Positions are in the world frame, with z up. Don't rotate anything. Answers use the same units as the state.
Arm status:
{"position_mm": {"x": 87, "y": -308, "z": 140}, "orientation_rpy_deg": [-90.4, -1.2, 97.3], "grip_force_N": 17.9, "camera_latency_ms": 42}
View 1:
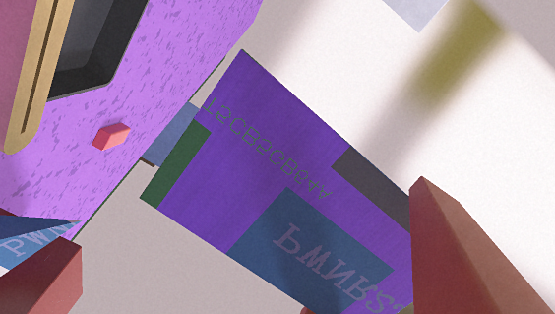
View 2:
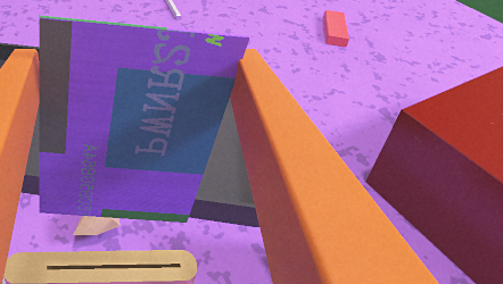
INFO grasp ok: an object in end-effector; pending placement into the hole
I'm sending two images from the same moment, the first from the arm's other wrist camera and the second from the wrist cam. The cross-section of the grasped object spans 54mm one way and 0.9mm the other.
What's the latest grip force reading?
17.9 N

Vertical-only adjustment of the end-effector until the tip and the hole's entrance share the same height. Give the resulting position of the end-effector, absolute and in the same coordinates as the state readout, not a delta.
{"x": 87, "y": -308, "z": 106}

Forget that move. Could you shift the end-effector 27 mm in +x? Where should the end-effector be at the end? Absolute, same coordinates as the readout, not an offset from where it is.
{"x": 114, "y": -308, "z": 140}
